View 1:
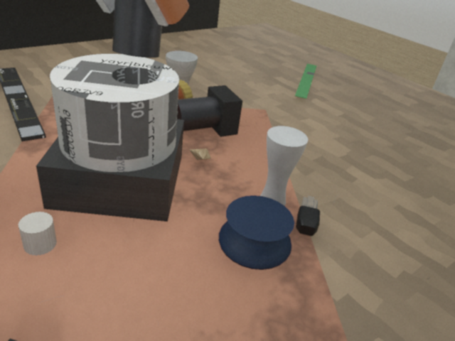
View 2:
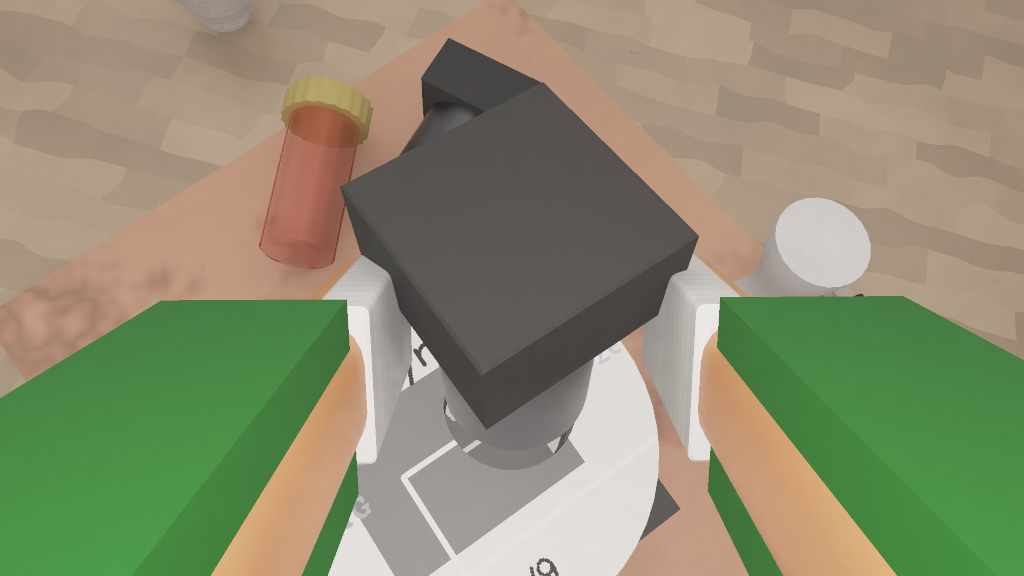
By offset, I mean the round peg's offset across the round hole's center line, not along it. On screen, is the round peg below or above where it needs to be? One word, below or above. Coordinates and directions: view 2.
above
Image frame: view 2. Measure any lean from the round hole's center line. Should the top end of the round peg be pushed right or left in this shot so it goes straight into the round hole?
Right.
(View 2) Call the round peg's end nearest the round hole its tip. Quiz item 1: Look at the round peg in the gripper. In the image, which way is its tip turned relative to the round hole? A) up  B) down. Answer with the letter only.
B
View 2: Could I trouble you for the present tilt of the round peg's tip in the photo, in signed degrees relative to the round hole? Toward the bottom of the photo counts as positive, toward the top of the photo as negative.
+11°
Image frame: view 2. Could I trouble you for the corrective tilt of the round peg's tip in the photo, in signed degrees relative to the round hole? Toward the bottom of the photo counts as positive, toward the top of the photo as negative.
-11°
